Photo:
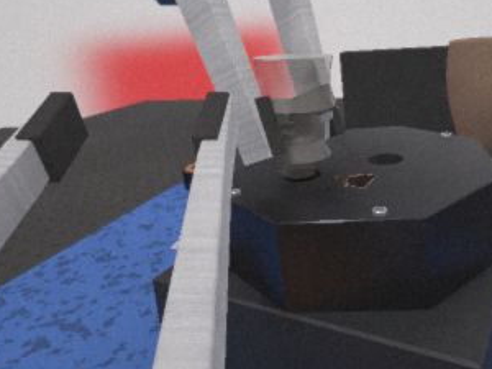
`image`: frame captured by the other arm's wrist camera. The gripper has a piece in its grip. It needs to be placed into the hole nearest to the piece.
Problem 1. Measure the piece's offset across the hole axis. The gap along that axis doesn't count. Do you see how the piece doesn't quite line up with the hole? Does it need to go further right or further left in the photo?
It needs to go further right.
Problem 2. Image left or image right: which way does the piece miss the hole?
Image left
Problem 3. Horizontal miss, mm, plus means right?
-1.4 mm
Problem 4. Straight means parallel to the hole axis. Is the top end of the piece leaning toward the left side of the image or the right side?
Right side
